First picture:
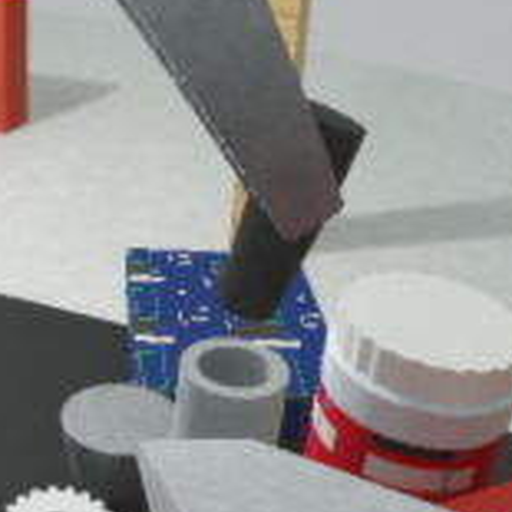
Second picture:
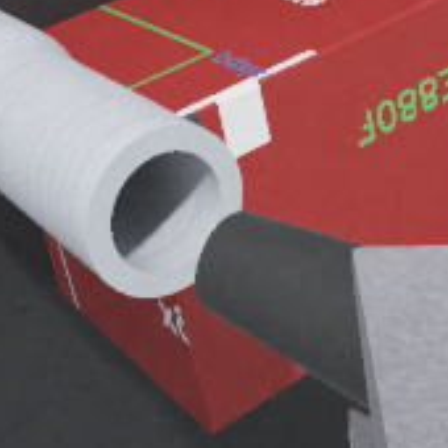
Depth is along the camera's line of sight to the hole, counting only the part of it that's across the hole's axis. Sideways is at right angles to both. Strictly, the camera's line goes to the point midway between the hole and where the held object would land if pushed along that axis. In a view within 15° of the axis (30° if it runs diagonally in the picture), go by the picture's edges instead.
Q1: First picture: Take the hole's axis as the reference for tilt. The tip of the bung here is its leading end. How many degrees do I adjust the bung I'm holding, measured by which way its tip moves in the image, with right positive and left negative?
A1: 15°

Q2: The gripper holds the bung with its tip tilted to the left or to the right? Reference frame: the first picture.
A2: The tip is tilted to the left.

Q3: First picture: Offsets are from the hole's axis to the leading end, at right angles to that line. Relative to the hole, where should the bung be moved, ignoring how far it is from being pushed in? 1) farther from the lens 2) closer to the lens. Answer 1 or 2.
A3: 1

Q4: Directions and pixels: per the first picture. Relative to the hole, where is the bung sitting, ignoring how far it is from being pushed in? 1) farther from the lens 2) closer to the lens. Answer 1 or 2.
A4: 2

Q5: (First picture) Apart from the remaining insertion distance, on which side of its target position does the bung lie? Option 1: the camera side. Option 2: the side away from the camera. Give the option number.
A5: 1
